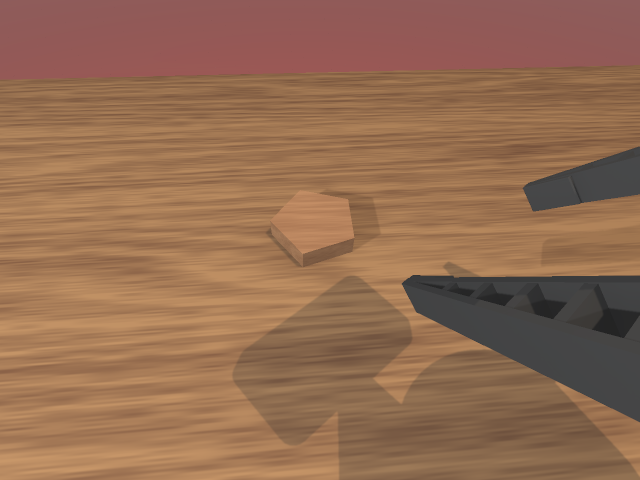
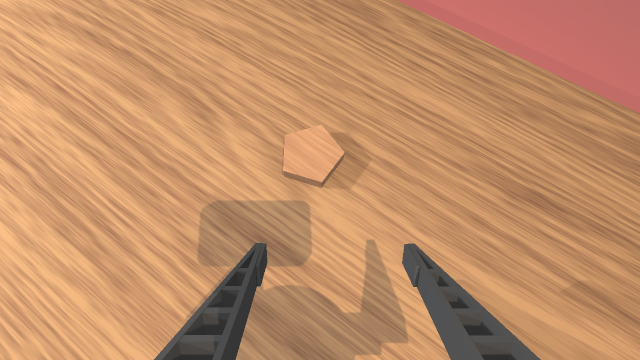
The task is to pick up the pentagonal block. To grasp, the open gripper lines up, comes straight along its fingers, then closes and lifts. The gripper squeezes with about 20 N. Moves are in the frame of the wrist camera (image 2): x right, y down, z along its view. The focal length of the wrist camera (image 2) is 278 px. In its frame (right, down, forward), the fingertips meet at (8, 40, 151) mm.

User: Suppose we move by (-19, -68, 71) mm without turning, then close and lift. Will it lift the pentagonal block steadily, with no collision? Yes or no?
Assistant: No

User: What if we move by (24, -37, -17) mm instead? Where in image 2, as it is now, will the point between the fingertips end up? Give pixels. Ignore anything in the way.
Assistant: (387, 185)

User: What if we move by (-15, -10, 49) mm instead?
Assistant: (310, 220)
